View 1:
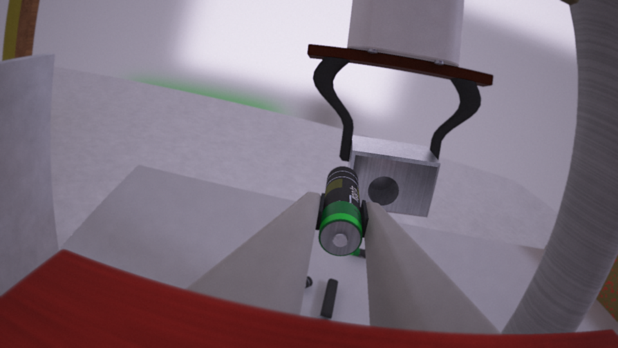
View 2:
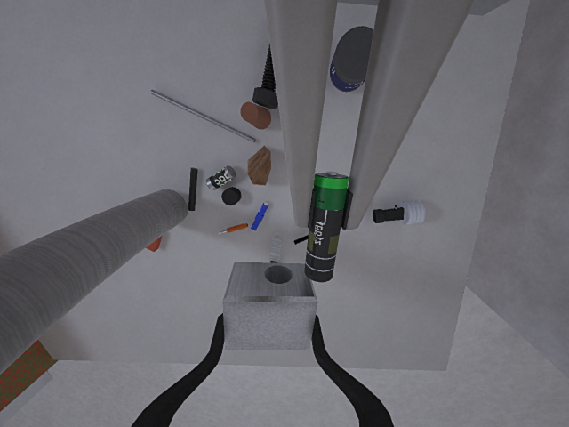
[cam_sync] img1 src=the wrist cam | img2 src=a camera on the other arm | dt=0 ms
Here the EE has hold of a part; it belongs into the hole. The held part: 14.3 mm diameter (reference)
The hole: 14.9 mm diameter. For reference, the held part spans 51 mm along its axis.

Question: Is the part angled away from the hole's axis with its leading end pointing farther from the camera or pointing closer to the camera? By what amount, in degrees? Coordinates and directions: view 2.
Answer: closer, 1°
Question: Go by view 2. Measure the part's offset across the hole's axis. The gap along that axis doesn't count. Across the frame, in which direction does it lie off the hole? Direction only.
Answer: right
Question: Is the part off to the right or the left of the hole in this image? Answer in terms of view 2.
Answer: The right
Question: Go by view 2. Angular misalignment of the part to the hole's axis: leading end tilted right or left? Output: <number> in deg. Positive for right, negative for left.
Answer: 1
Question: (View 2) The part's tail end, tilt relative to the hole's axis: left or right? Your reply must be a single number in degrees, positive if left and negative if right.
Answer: 1
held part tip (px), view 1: (342, 180)
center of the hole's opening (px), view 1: (383, 191)
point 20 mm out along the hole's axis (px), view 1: (387, 209)
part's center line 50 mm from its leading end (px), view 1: (340, 238)
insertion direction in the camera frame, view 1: [0.12, -0.33, 0.94]
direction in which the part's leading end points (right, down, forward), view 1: [0.10, -0.36, 0.93]
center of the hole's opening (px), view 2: (278, 273)
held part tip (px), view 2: (318, 273)
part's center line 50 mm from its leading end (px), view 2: (331, 175)
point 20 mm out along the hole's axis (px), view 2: (281, 240)
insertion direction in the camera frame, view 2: [-0.07, 0.93, 0.35]
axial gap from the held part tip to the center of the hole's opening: 3.6 mm
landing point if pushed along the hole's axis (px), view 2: (317, 279)
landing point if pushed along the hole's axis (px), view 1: (342, 178)
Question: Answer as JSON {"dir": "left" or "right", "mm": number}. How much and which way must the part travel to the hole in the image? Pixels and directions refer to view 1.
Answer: {"dir": "right", "mm": 18.5}
